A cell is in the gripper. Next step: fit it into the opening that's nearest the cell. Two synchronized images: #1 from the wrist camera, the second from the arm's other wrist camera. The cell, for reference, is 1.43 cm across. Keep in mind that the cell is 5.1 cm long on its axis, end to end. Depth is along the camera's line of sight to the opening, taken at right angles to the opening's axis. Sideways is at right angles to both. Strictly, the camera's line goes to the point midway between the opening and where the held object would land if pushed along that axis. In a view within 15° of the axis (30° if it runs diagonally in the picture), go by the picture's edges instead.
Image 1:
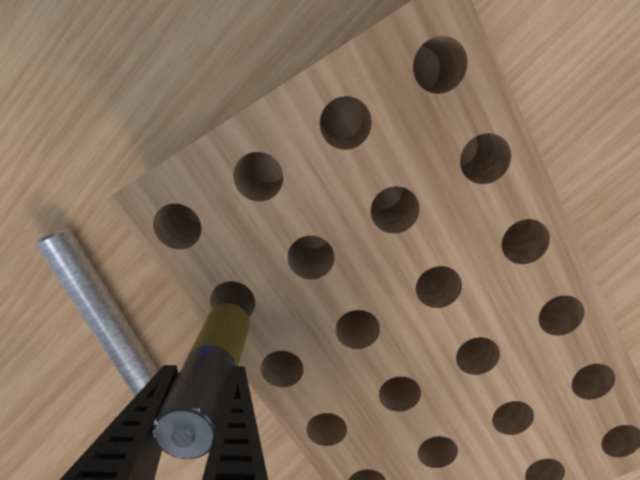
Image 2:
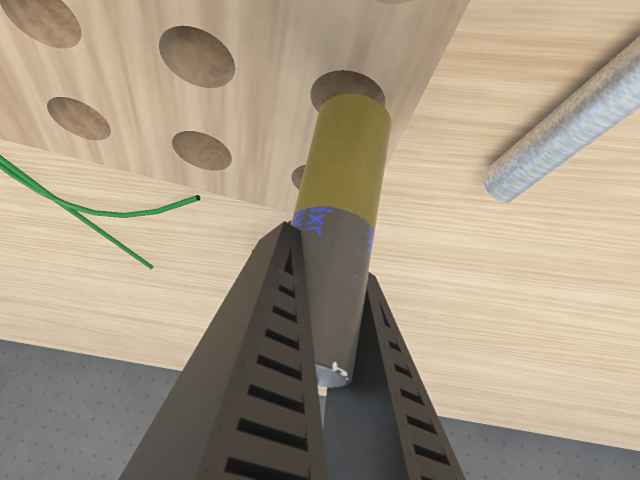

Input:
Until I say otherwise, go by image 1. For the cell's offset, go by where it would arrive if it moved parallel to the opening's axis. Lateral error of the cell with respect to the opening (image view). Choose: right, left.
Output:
Right

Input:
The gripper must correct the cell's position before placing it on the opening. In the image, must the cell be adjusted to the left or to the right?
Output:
To the left

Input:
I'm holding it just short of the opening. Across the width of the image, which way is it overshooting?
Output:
To the right.

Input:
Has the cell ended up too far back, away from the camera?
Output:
Yes

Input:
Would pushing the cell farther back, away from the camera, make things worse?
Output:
Yes
